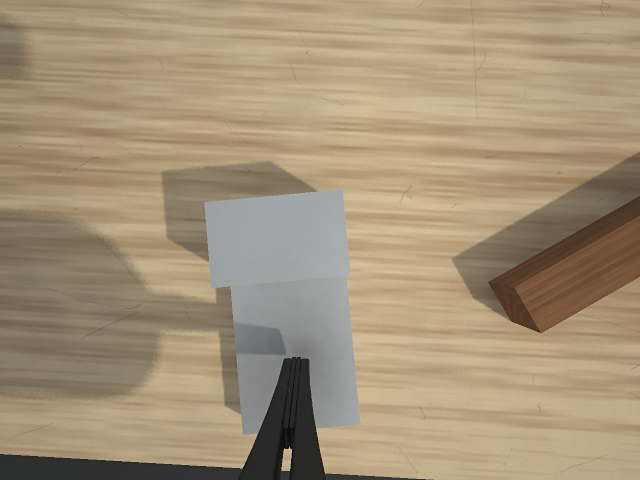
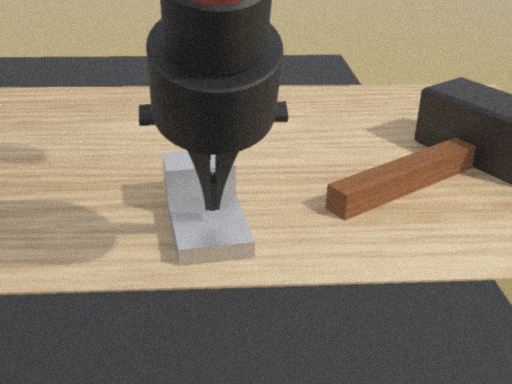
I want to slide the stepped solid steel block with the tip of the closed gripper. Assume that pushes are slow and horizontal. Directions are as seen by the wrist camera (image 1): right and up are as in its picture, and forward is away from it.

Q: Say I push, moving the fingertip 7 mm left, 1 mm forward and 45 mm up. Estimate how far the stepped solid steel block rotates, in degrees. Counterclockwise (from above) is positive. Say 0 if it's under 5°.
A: 0

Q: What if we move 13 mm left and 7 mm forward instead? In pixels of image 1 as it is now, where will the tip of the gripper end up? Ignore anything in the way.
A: [268, 360]

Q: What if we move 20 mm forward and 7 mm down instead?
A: [300, 365]
